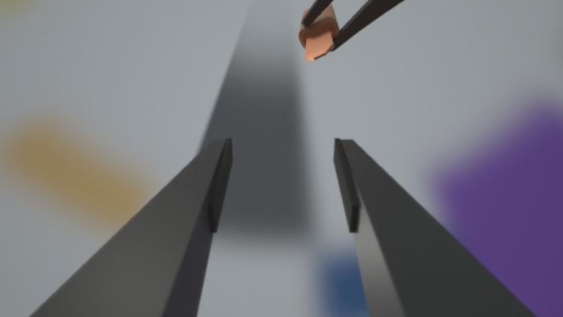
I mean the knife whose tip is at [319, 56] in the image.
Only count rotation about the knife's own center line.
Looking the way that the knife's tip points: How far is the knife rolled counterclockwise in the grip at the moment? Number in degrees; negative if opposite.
19
